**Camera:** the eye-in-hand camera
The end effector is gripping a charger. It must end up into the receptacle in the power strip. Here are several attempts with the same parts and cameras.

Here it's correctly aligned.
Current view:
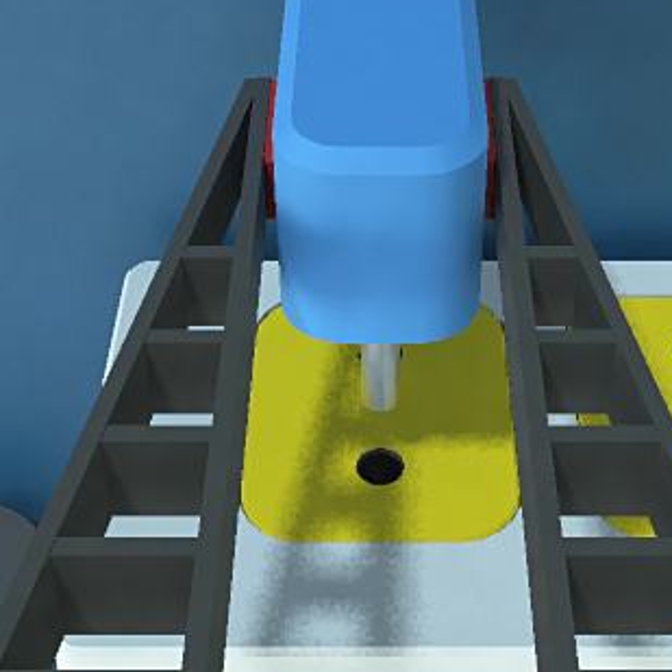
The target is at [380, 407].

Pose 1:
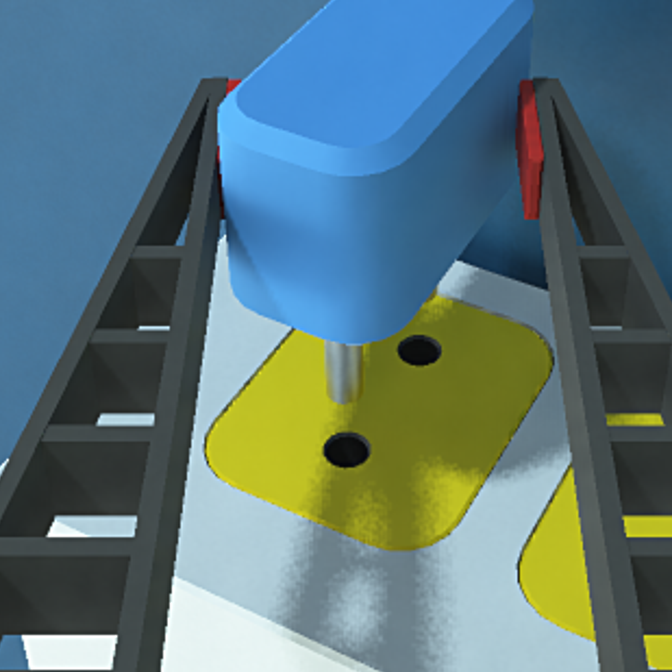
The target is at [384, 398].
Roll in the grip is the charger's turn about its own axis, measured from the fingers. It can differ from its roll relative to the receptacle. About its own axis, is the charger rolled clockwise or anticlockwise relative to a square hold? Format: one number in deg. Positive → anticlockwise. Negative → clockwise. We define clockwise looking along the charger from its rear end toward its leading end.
-28.1

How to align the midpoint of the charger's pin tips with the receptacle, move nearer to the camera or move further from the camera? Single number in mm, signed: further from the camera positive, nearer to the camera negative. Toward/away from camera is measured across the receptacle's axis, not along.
0.1

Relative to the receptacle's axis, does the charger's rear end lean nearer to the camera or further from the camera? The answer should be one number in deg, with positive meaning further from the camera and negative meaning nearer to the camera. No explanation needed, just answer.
-0.5

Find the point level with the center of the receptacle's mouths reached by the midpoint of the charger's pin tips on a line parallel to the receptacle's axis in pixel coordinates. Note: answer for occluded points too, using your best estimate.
[384, 398]

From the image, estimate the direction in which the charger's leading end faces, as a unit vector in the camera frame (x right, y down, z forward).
[0.00, 0.81, 0.58]

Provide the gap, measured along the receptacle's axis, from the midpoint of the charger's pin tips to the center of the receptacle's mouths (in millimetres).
9.5

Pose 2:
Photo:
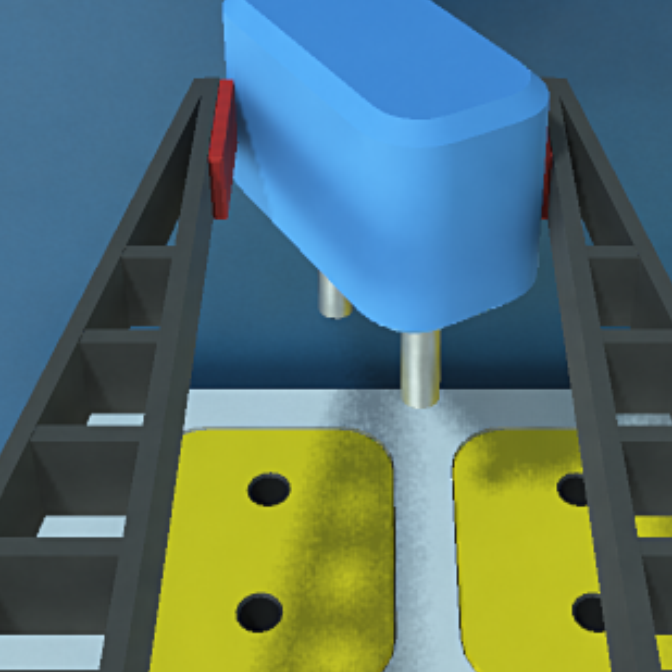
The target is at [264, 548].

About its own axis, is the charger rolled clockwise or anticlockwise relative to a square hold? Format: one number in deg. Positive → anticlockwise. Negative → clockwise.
31.3

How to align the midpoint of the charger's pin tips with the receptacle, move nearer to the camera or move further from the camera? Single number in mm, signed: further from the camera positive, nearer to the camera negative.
-4.3

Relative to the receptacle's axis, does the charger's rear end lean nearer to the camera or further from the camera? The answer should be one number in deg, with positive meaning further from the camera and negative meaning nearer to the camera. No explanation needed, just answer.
5.1

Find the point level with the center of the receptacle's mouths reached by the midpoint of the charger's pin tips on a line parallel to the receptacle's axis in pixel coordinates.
[376, 515]

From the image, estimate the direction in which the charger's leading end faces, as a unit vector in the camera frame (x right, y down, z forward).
[0.00, 0.86, 0.51]

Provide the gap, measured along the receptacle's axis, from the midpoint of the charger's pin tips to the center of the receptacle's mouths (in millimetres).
29.0

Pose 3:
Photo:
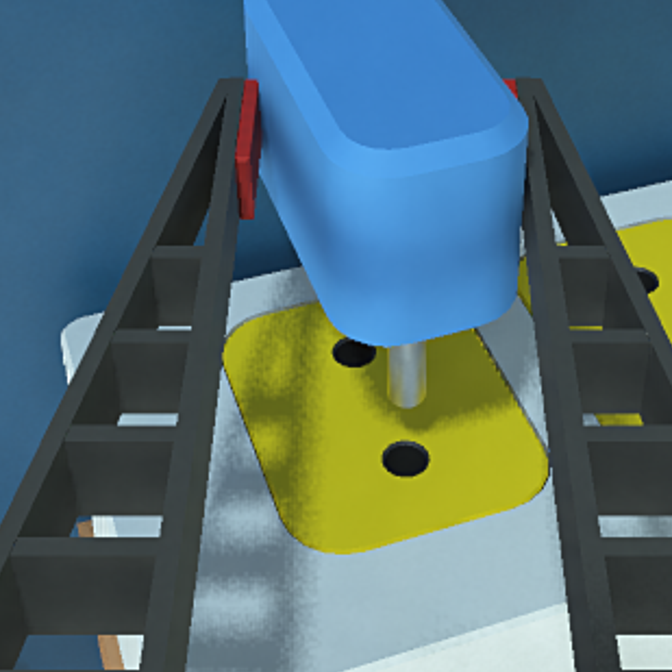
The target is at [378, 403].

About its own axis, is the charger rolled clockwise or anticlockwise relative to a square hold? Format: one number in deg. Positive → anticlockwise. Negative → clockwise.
19.5

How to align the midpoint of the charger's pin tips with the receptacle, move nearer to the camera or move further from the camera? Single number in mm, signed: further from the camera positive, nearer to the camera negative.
0.0

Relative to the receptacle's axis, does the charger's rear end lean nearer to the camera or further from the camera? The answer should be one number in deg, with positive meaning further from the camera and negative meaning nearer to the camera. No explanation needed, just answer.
0.0

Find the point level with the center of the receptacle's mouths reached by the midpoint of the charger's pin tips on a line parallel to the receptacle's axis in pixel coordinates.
[378, 402]

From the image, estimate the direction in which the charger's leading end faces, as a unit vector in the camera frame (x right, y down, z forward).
[0.00, 0.81, 0.58]

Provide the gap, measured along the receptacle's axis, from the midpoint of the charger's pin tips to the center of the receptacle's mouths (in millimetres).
10.4

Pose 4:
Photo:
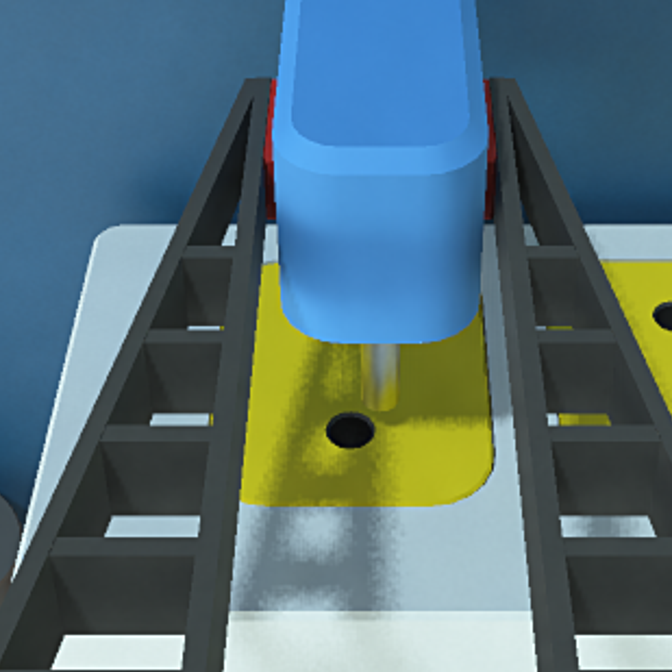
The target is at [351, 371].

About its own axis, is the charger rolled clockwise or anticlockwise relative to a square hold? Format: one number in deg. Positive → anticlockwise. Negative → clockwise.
0.0

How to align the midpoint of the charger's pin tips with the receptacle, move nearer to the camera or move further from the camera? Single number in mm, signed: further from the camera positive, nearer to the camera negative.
-0.4

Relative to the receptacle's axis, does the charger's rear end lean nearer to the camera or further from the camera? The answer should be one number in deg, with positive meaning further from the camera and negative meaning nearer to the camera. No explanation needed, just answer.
0.0

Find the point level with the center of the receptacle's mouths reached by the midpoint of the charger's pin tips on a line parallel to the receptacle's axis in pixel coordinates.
[380, 368]

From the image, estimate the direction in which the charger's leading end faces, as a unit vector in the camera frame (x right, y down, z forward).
[0.00, 0.81, 0.58]

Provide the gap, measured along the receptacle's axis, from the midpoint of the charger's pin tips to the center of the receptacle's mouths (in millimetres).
4.4

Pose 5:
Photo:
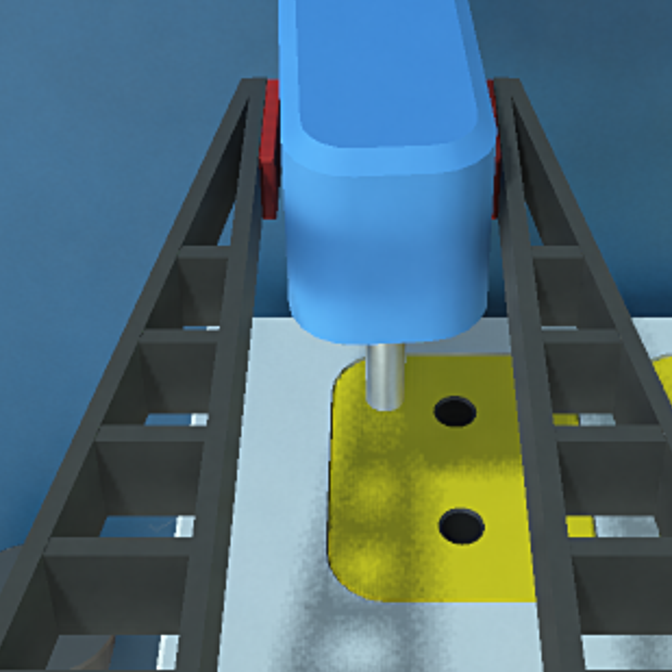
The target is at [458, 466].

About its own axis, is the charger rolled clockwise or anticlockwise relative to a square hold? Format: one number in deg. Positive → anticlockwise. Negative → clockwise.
3.8

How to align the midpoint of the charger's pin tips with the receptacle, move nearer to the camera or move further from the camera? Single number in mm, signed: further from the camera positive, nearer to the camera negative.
0.5

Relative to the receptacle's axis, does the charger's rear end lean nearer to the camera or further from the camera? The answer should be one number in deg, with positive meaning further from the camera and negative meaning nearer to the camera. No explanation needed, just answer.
0.0

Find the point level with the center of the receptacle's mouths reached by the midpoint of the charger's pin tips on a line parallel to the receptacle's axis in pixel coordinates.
[379, 467]

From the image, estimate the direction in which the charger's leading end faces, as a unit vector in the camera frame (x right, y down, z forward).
[0.00, 0.81, 0.58]

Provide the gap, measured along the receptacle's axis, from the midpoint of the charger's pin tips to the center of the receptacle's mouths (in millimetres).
22.1
